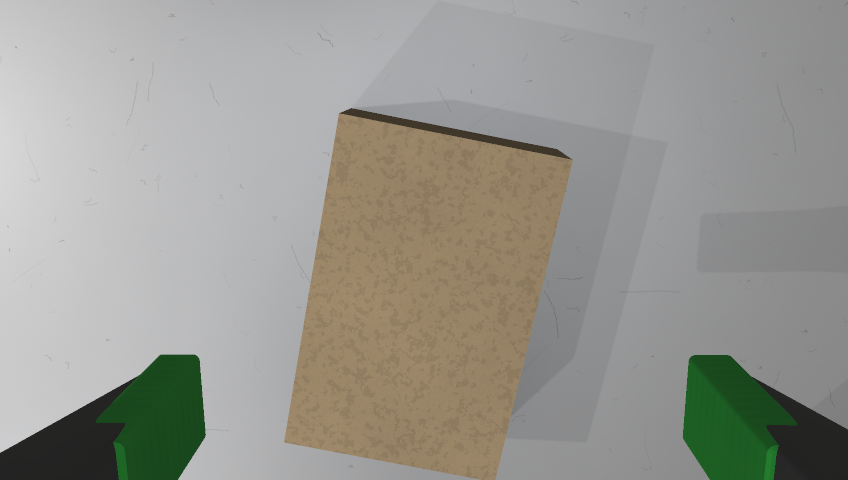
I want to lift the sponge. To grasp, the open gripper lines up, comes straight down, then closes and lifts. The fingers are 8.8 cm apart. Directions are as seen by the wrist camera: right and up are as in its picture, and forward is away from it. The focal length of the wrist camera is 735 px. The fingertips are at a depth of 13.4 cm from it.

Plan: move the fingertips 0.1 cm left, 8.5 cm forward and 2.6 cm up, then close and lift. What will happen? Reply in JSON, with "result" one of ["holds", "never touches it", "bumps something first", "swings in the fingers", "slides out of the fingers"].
{"result": "holds"}

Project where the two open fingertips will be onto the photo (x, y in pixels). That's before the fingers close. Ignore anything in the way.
(284, 250) and (579, 249)

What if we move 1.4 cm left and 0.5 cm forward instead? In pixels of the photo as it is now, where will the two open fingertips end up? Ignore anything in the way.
(135, 391) and (599, 392)

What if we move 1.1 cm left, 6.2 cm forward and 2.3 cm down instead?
(230, 432) and (558, 433)

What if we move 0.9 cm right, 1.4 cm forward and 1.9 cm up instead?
(265, 288) and (703, 288)
